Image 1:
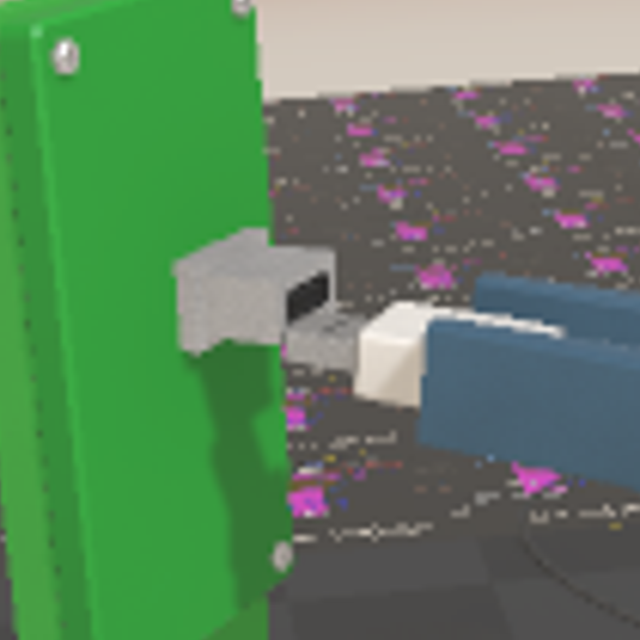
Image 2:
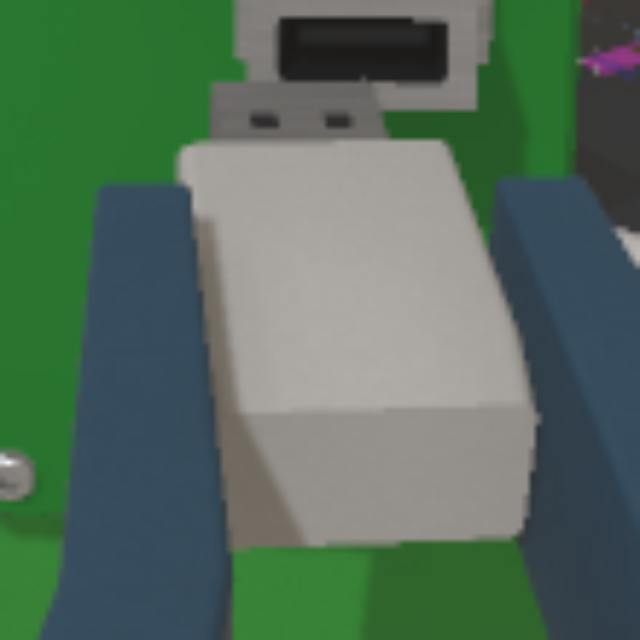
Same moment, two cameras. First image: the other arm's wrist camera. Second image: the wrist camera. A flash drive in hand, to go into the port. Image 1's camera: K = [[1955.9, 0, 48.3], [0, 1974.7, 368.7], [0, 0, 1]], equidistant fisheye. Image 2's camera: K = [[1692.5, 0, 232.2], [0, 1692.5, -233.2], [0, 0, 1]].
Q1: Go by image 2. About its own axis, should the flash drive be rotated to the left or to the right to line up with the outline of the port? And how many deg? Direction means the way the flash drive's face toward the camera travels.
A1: 3° left
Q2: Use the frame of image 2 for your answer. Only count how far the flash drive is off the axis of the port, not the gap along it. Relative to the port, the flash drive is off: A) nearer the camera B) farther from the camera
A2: B
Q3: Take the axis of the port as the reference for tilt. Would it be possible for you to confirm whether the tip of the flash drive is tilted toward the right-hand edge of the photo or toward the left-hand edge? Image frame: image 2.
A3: It is tilted toward the left-hand edge.
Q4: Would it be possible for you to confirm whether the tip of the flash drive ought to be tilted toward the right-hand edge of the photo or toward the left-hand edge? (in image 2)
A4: It ought to be tilted toward the right-hand edge.
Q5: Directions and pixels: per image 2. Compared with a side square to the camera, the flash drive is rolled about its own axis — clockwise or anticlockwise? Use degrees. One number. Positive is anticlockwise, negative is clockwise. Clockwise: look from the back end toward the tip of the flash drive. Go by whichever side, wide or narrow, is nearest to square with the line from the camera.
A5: -14
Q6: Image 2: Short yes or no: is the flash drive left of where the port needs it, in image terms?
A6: Yes
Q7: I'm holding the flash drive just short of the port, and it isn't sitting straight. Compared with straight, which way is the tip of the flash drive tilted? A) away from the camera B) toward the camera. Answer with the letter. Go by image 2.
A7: B
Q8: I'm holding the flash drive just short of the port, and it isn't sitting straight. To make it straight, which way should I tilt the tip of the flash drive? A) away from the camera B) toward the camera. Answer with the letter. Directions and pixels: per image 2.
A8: A
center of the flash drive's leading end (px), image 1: [298, 334]
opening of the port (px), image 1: [307, 297]
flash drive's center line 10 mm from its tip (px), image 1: [362, 345]
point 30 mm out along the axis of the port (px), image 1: [489, 318]
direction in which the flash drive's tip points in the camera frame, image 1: [-0.88, -0.16, 0.44]
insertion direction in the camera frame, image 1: [-0.79, -0.11, 0.60]
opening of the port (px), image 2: [362, 50]
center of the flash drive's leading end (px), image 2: [290, 105]
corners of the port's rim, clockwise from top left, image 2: [277, 16], [448, 19], [446, 83], [277, 80]
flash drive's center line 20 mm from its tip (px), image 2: [327, 271]
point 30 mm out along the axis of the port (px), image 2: [362, 264]
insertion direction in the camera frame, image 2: [0.07, -0.25, 0.97]
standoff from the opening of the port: 1.3 mm
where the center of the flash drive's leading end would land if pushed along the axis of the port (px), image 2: [290, 98]
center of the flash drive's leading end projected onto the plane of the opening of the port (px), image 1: [291, 333]
